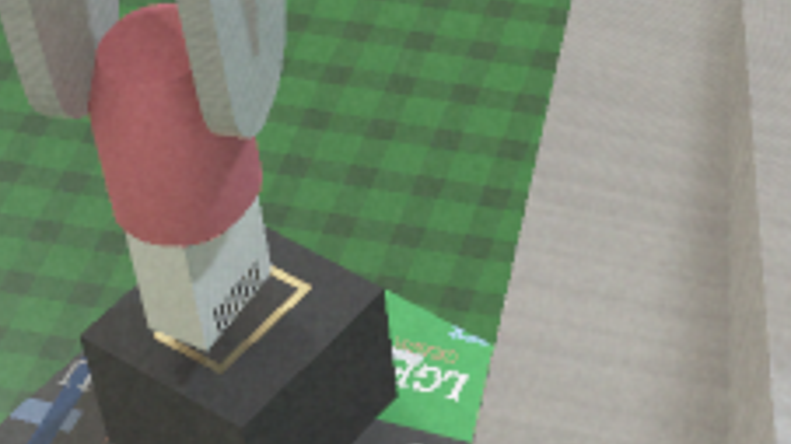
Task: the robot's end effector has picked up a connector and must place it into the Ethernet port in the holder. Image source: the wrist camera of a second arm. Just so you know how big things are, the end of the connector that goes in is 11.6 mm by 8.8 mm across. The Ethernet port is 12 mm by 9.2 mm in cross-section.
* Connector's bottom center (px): [211, 301]
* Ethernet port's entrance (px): [233, 311]
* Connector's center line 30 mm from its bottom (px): [163, 77]
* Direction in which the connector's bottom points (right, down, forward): [-0.02, 0.68, 0.73]
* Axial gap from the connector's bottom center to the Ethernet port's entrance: 4 mm
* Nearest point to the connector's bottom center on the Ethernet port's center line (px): [228, 287]
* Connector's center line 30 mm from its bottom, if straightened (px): [163, 77]
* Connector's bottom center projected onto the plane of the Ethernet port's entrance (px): [217, 325]
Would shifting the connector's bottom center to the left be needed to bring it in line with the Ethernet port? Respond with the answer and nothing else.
No
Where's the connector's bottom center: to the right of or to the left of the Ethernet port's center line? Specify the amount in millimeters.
Left, 2 mm
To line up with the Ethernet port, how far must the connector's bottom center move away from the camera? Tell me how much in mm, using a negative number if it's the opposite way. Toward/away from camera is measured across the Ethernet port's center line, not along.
1
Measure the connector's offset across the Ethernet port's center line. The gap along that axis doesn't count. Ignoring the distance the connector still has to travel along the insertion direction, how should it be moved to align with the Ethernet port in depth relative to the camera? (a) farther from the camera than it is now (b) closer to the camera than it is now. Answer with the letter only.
a
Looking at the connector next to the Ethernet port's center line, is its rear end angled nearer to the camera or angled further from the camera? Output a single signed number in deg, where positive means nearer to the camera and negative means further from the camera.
0
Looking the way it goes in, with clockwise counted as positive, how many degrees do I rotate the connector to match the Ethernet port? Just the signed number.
+8
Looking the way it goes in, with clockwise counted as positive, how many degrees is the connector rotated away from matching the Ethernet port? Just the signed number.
-8
